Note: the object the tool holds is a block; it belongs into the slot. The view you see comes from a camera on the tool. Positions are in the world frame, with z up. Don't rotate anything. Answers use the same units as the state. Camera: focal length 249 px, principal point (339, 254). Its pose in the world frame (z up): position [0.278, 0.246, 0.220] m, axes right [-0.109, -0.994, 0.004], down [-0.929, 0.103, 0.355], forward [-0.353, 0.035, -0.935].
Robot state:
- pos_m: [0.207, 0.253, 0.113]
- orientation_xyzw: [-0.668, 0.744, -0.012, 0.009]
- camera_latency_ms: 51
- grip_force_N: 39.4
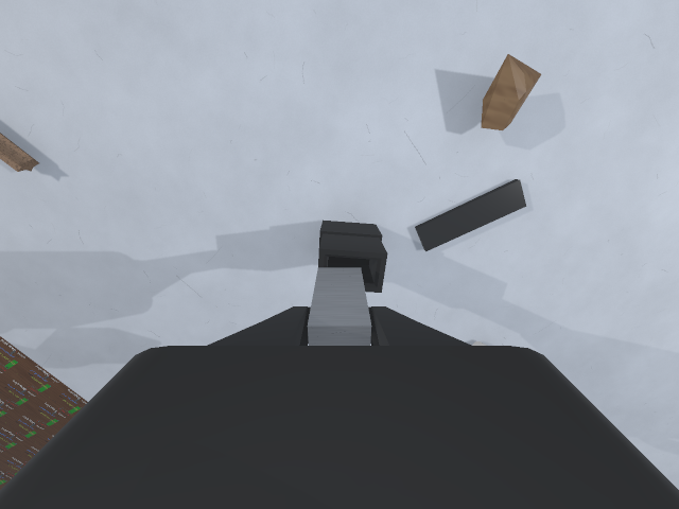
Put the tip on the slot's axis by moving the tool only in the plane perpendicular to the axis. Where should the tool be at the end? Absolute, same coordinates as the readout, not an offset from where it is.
[0.208, 0.245, 0.113]
